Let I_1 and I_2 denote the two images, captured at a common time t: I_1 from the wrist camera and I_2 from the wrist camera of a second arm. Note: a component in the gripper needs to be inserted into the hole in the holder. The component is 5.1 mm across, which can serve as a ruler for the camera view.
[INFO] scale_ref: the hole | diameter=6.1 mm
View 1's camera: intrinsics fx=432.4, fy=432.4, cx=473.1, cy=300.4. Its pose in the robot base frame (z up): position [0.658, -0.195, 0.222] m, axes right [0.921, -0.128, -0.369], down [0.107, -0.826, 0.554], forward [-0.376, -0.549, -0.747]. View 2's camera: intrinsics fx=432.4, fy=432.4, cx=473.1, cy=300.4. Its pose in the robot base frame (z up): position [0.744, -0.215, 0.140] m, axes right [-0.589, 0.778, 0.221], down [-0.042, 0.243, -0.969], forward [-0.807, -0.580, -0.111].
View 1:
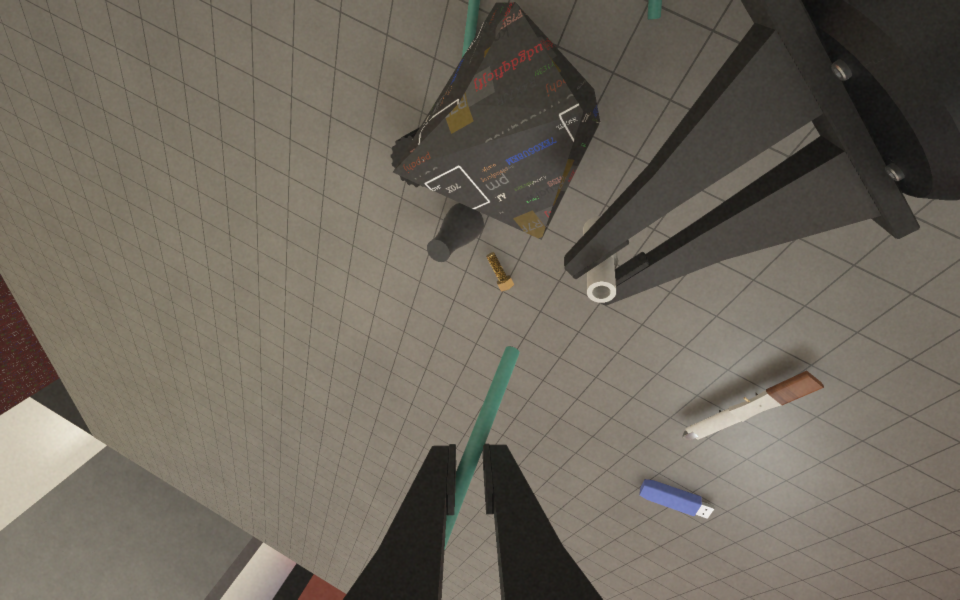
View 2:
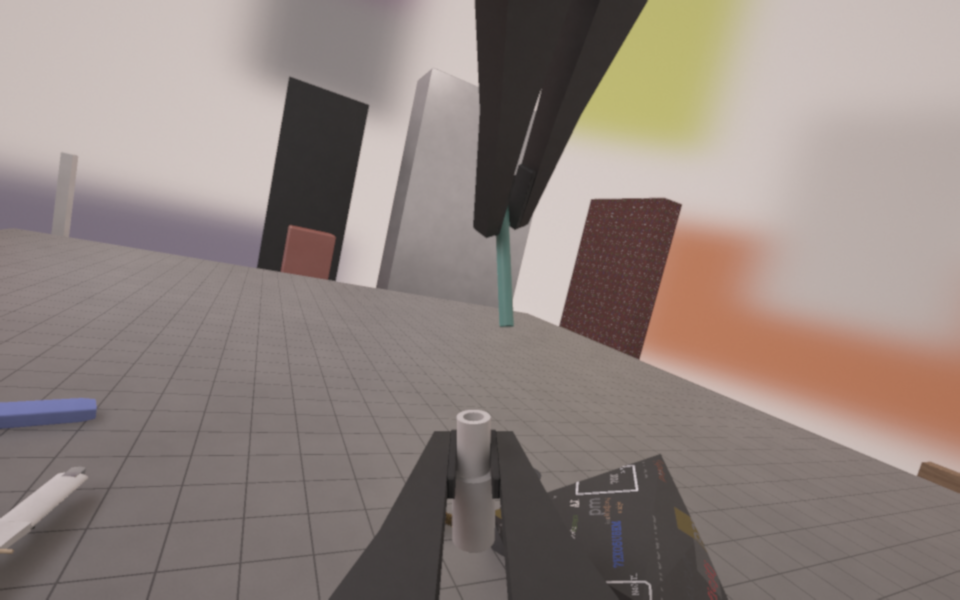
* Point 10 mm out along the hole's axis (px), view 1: (602, 312)
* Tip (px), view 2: (506, 326)
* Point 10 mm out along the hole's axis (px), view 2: (473, 383)
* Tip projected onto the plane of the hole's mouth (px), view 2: (506, 383)
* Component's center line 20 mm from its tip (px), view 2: (504, 270)
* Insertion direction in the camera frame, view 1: [0.19, -0.68, 0.71]
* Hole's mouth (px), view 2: (473, 416)

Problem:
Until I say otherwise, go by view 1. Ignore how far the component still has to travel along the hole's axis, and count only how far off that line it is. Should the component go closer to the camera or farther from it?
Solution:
Closer
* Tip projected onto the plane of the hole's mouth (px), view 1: (519, 308)
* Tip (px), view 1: (512, 349)
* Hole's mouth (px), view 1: (601, 292)

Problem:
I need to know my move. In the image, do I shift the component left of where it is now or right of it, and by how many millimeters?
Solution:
Right of it, 28.1 mm

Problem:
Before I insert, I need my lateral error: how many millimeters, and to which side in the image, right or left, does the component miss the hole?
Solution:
28.1 mm, left

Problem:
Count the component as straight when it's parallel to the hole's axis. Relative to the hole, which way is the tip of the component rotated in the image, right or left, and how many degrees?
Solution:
Right, 13 degrees

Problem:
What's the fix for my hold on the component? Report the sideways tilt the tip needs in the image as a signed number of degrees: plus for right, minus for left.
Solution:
-13°
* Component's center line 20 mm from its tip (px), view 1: (491, 403)

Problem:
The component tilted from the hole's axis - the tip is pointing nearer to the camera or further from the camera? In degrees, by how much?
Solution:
Nearer, 15°

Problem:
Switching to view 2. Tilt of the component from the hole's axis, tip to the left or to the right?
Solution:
Right

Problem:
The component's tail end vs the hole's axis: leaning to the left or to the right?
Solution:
Left

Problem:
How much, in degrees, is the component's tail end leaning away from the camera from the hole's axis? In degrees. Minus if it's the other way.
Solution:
20

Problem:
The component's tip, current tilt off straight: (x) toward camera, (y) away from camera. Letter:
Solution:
x
